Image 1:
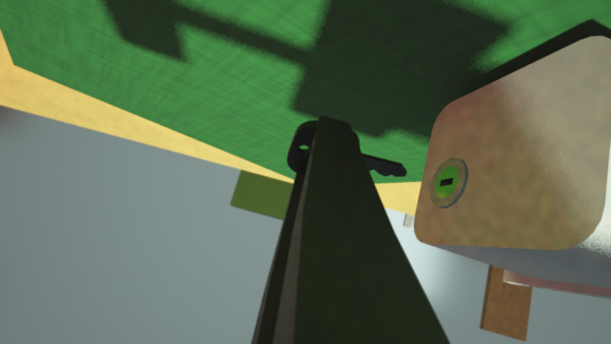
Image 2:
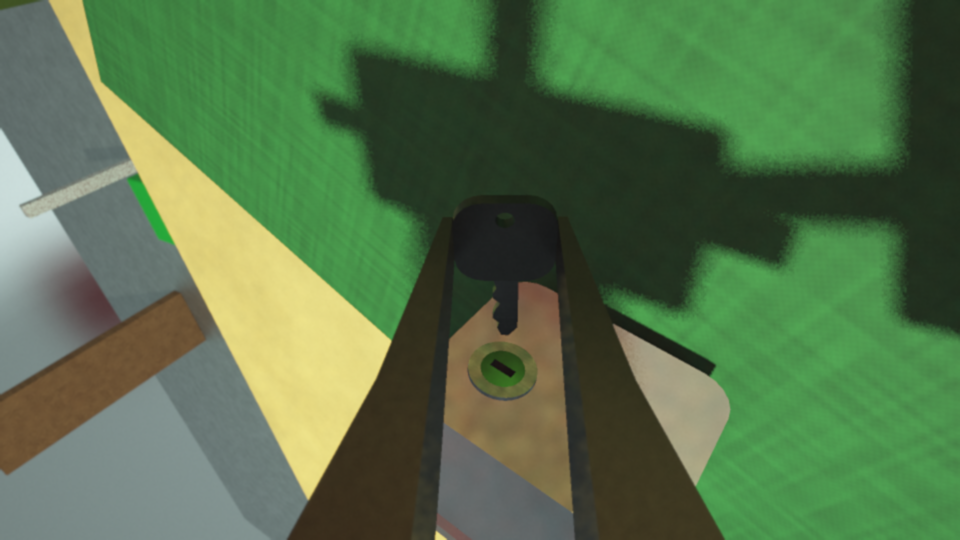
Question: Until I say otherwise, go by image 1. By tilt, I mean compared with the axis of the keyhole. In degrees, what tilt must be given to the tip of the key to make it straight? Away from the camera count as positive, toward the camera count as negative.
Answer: +3°

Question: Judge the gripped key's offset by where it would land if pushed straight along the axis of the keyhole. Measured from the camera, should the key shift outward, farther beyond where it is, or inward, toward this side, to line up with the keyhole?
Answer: Outward

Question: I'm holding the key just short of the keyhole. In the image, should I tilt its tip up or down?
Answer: Down

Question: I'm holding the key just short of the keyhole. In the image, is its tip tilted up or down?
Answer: Up

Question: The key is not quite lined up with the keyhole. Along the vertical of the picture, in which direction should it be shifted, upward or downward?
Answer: Upward

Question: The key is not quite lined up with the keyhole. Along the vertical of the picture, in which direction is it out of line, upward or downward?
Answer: Downward

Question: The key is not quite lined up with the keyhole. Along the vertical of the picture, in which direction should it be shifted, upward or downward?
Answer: Upward

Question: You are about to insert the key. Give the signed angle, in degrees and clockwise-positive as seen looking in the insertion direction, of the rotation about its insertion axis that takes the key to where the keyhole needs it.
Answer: +34°
